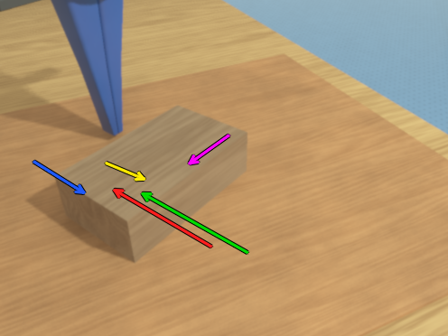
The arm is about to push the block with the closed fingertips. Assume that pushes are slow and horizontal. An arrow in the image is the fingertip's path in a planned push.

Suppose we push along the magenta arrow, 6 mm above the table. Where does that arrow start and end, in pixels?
From (228, 135) to (189, 163)

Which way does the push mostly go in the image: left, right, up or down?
left

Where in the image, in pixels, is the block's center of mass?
(159, 172)

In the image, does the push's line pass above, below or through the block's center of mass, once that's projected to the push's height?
Through it

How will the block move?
It slides along with almost no turn.
